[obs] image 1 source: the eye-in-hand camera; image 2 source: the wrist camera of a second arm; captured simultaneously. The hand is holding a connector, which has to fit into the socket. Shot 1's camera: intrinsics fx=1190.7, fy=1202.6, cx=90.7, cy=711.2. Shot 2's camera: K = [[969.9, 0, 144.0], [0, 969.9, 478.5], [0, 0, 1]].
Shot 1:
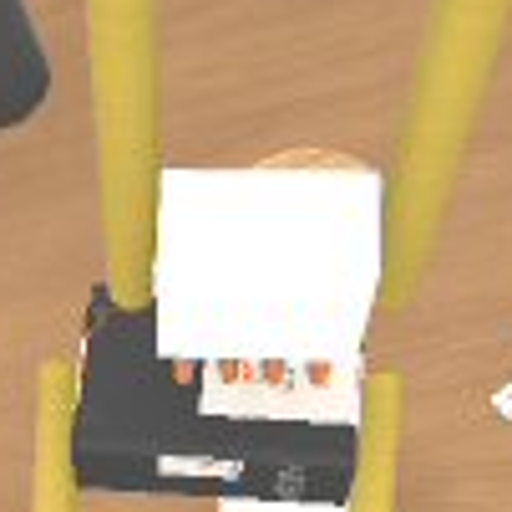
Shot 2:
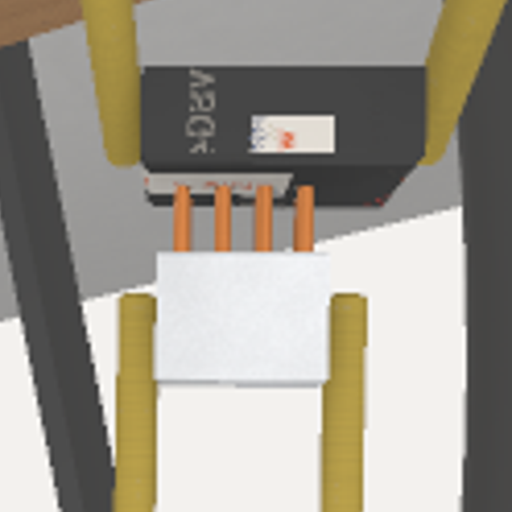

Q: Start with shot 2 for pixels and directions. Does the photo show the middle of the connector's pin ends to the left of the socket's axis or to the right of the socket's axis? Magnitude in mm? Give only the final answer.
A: Right, 0.2 mm

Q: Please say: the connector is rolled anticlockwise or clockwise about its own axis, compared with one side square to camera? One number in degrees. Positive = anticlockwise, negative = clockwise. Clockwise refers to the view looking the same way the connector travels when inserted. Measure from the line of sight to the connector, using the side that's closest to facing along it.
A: -1.2

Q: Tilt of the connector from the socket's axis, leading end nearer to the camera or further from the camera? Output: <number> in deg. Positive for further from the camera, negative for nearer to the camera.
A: 0.0

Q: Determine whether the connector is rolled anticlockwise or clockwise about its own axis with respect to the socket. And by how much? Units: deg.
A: Anticlockwise, 2.1°
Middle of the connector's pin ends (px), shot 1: (251, 357)
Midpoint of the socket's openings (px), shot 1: (252, 342)
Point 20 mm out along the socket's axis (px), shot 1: (260, 274)
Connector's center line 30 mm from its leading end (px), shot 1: (264, 252)
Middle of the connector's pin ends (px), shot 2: (243, 194)
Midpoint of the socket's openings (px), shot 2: (242, 195)
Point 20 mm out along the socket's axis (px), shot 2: (240, 293)
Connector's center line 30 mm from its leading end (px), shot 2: (240, 344)
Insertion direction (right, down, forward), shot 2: [0.02, -1.00, -0.03]
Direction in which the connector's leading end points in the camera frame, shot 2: [0.02, -1.00, -0.03]
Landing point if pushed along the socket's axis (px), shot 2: (243, 190)
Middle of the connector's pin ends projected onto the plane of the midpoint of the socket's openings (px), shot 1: (251, 360)
